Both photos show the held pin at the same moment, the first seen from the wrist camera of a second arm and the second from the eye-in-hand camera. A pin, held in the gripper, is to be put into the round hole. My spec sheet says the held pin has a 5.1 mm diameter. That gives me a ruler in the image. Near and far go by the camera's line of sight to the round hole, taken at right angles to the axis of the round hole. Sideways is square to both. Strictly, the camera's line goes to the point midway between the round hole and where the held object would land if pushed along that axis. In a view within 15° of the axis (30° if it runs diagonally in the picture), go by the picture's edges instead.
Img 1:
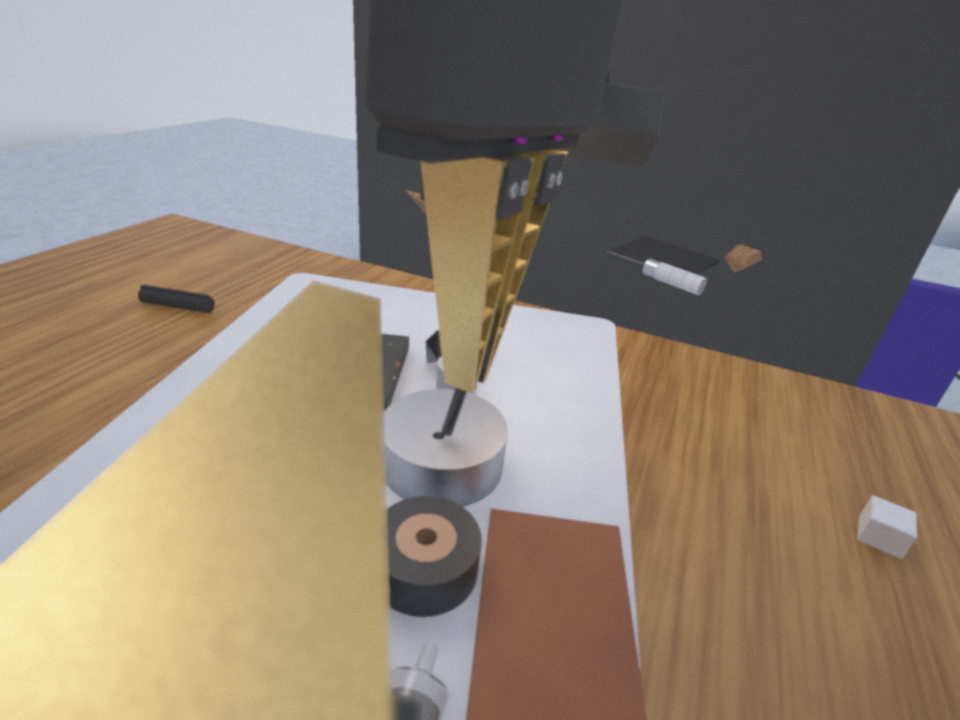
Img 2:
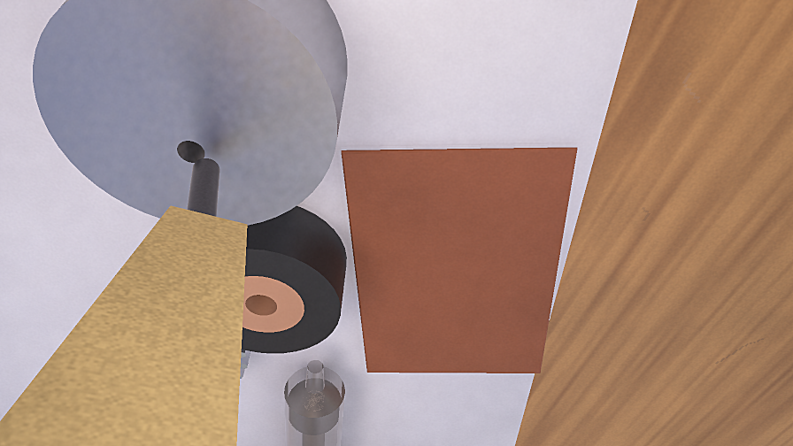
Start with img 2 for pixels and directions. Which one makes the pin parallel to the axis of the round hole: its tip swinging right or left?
Right
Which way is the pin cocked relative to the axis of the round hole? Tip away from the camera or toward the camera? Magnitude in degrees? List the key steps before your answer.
If it were straight, the pin would be seen about 42° from end-on
It's seen about 30° from end-on
Its rear end leans 42 - 30 = 12° toward the camera, so its tip points away from the camera
Final answer: Away, 12°
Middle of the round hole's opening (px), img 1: (438, 435)
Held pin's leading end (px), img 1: (446, 433)
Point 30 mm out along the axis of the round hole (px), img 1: (442, 377)
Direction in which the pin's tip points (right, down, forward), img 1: [-0.30, 0.87, 0.39]
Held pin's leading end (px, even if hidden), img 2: (206, 168)
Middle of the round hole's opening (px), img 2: (191, 151)
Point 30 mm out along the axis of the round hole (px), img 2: (144, 263)
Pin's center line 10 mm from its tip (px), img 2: (203, 195)
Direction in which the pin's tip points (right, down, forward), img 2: [-0.17, -0.55, 0.82]
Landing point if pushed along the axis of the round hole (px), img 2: (210, 158)
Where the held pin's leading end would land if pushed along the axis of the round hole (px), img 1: (446, 439)
